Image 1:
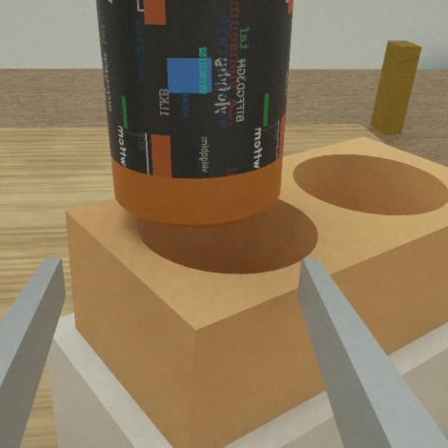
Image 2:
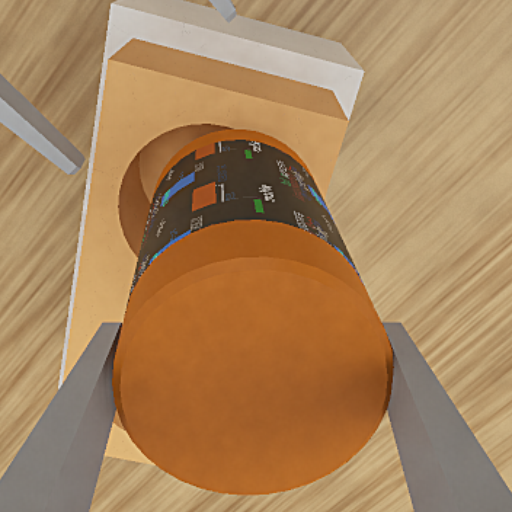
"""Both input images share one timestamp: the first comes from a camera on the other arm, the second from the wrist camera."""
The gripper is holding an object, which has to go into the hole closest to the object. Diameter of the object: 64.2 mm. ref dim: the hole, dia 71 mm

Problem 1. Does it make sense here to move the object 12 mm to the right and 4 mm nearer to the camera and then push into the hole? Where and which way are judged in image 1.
Not yet. Tilt the object's back end 3 degrees to the right, pivoting on its leading end. Then make that move, and push it straight in.
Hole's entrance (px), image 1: [226, 225]
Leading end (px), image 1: [197, 192]
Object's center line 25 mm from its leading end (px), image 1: [196, 129]
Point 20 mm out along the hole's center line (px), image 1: [230, 178]
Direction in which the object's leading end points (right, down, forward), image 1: [0.03, 0.86, 0.50]
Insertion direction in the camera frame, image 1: [-0.03, 0.86, 0.52]
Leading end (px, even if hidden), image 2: [236, 212]
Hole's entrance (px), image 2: [206, 212]
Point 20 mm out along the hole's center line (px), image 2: [203, 231]
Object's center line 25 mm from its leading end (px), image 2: [238, 235]
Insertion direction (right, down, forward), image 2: [0.00, -0.49, 0.87]
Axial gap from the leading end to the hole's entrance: 12 mm
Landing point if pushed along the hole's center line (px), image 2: [236, 202]
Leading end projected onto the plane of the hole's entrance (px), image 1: [195, 219]
